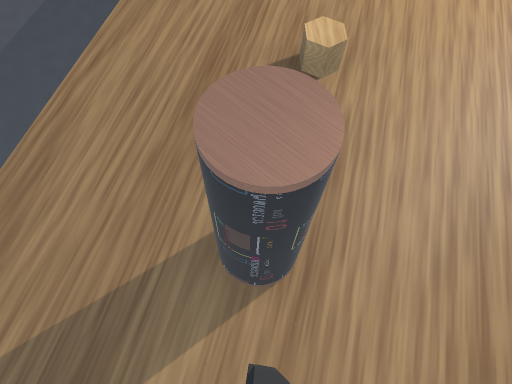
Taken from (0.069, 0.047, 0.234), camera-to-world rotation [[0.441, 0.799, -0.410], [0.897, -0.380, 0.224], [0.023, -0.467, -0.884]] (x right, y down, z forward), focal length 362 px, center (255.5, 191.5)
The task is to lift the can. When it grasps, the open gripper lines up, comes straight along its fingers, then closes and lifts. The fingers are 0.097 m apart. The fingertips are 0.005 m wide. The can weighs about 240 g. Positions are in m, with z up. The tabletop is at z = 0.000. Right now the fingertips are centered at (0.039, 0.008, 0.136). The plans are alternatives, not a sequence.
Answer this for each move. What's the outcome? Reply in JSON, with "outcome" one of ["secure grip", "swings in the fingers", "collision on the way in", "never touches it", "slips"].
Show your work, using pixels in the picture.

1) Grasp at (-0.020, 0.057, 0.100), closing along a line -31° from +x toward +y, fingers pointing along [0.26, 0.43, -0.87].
Open fingertips: (157, 275) and (198, 81)
Their height above the table: 0.100 m
Way in: clear.
Between the pads: nothing. They close 0.009 m to the side of it.
Answer: {"outcome": "never touches it"}

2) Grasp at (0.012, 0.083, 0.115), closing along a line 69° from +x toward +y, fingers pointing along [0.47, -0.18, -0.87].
Open fingertips: (139, 191) and (394, 172)
Their height above the table: 0.115 m
Way in: clear.
The fingers overlap it by 0.023 m from their tips.
Width at the pads: 0.052 m
Once gripped, the pads press on it head-on.
Weight: about 240 g
Center of mass: (261, 204)
The pads can hold that.
Answer: {"outcome": "secure grip"}

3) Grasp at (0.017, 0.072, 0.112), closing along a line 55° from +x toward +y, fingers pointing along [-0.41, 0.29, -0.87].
Open fingertips: (121, 189) and (378, 229)
Their height above the table: 0.112 m
Way in: clear.
The fingers overlap it by 0.007 m from their tips.
They meet a corner or a slope.
That's too steep for friction to hold.
Answer: {"outcome": "slips"}
